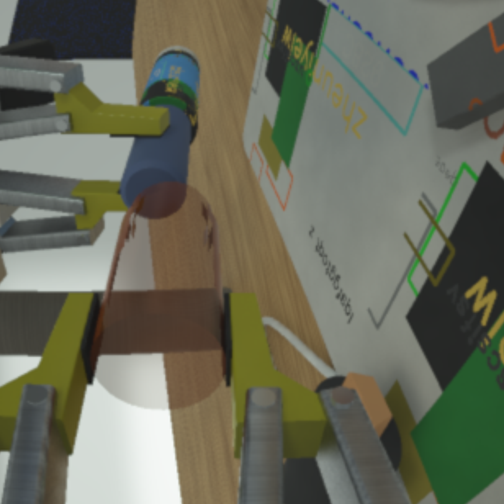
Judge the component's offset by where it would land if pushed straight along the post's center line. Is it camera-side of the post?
No.
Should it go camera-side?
Yes.
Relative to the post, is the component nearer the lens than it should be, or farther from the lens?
Farther
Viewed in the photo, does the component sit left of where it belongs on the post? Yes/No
No
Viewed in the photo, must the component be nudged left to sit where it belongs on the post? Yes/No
Yes
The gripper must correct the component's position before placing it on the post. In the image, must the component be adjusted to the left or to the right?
To the left
